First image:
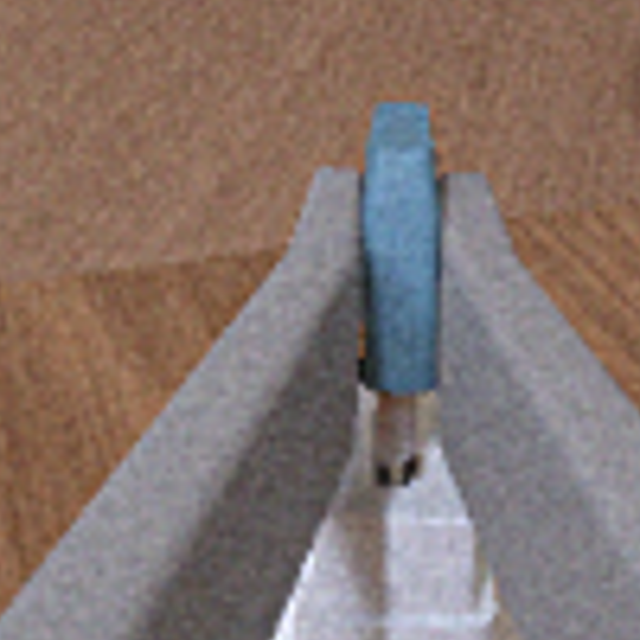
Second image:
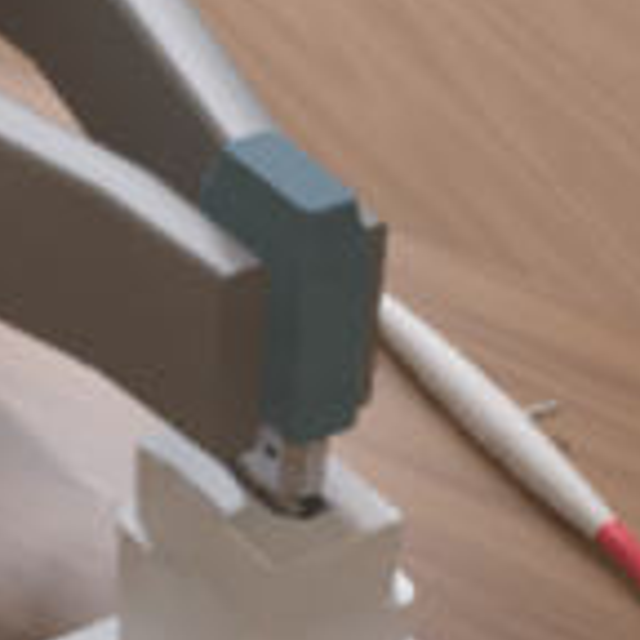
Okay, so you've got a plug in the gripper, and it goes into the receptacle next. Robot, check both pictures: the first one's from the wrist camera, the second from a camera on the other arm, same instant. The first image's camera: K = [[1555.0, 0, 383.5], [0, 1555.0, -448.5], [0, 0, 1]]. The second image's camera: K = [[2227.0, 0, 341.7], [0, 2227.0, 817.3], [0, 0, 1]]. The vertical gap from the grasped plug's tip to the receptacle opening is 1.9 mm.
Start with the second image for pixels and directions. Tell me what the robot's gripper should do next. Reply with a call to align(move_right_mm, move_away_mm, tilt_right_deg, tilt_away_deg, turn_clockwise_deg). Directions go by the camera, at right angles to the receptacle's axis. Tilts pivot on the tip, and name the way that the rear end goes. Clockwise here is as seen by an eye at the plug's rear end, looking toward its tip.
align(0.1, -0.2, -1, 0, 0)
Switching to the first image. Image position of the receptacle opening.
(396, 444)
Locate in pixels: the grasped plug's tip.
(396, 429)
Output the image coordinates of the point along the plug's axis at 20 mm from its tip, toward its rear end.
(400, 252)
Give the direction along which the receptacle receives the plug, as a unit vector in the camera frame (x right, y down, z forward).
[-0.03, 1.00, 0.00]
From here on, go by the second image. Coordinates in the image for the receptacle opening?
(268, 478)
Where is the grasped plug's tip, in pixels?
(267, 462)
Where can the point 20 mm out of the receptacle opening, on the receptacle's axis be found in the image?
(278, 316)
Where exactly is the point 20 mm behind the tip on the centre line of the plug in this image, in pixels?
(280, 299)
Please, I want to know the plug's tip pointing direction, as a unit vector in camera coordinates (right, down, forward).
[-0.08, 0.70, 0.71]
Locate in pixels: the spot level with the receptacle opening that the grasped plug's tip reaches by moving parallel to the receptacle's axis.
(267, 476)
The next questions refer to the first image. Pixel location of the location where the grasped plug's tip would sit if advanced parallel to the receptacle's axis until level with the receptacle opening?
(396, 446)
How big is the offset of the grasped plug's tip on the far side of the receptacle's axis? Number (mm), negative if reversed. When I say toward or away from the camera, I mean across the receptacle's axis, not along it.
-0.2
